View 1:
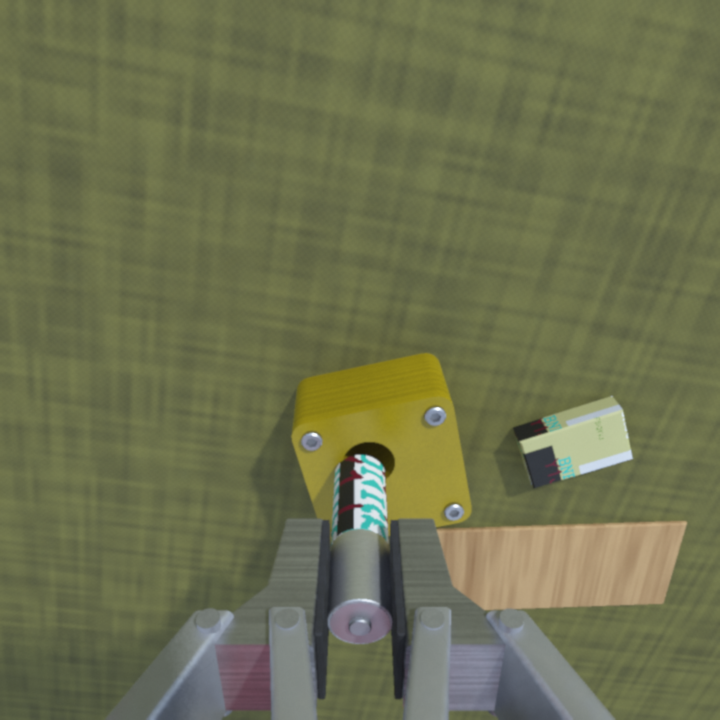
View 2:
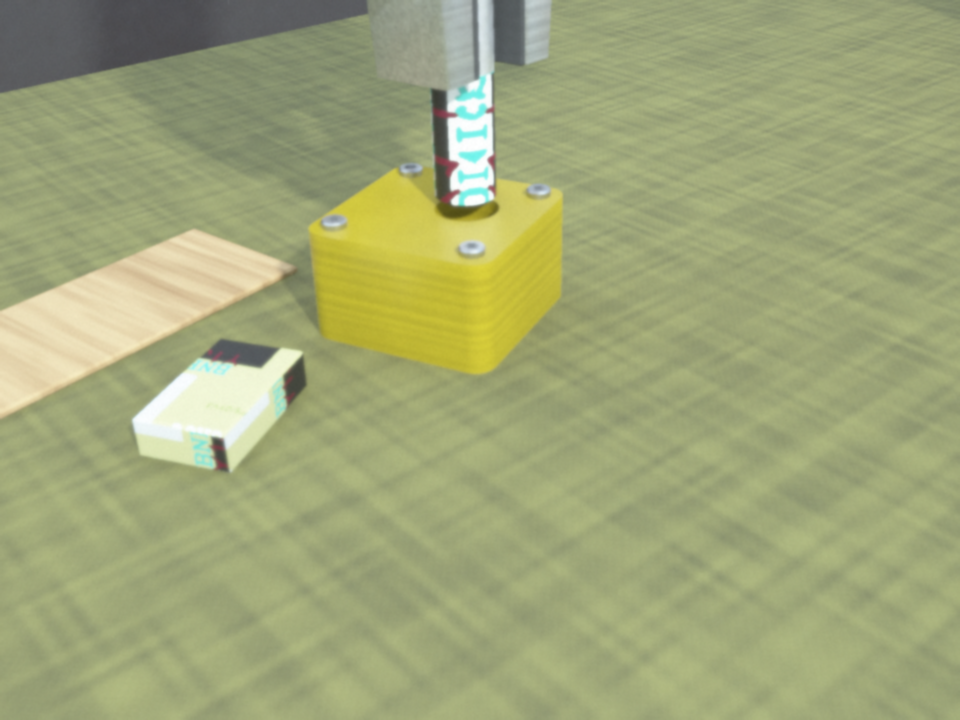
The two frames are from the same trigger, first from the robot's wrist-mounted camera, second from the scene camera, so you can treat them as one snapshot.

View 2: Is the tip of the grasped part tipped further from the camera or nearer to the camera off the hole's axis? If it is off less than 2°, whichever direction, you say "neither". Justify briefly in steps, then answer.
Tip at x=465, y=195
20 mm back along its center line: x=463, y=110
If it were straight, that would be at x=463, y=112
The difference has a component of 1.3 px further from the camera
At about 1.44 px/mm, that's 1.3 / 1.44 = 0.9 mm
Its back end leans asin(0.9 / 20) = 3° that way, so its tip points nearer to the camera
Final answer: Nearer

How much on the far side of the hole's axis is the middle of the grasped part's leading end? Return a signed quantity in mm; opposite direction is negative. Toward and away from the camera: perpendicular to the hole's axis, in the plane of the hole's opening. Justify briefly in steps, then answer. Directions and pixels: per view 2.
View 2: tip at x=465, y=195, hole at x=466, y=208
View 1: tip at x=360, y=474, hole at x=368, y=463
Let g be the gap along the axis, d the offset away from view 2's camera, and s the offset to the right in view 2
s ≈ -0.1 mm
In view 2 it looks 2.9 mm out along the axis: 0.92 g + 0.39 d = 2.9
In view 1 it looks -2.7 mm across the axis (right is positive): -0.81 d - 0.59 s = -2.7
Solving: g = 1.7 mm, d = 3.4 mm
Final answer: 3.4
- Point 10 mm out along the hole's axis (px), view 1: x=370, y=485
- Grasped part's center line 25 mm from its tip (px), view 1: x=360, y=538
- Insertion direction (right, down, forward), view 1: [-0.03, -0.45, 0.89]
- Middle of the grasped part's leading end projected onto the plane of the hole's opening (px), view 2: x=466, y=202
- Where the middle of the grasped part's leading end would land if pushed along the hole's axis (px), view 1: x=359, y=470

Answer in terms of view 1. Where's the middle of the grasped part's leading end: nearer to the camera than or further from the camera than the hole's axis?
Further

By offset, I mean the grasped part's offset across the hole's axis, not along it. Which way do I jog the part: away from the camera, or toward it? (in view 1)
toward
